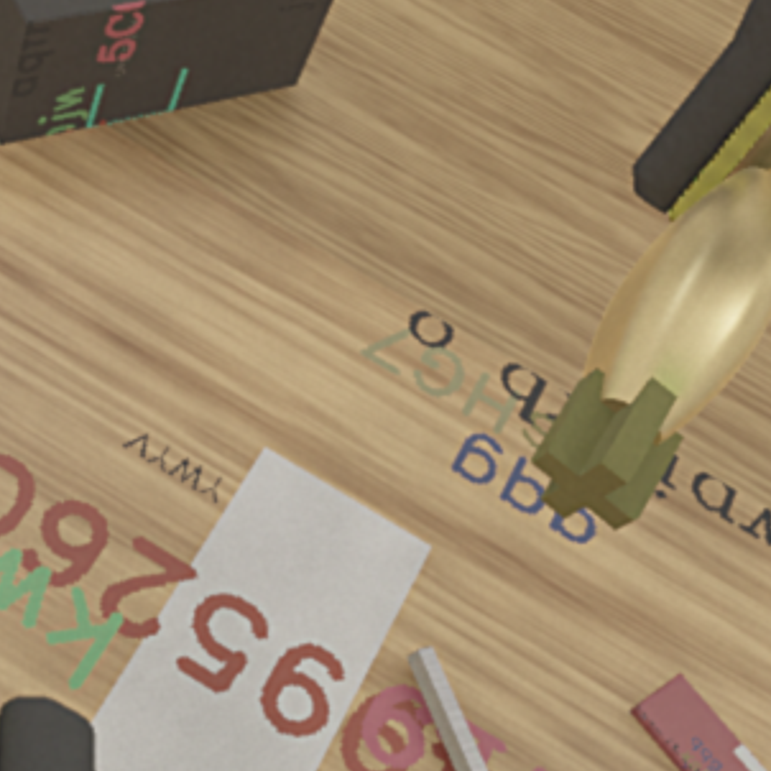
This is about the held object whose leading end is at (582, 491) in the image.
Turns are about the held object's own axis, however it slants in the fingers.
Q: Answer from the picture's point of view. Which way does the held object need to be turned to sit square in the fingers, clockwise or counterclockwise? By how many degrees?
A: counterclockwise, 6.7°
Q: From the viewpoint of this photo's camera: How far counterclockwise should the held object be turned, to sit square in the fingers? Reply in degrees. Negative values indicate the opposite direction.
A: 6.7
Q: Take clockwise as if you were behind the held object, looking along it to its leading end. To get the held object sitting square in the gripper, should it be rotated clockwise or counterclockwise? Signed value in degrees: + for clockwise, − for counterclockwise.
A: 6.7
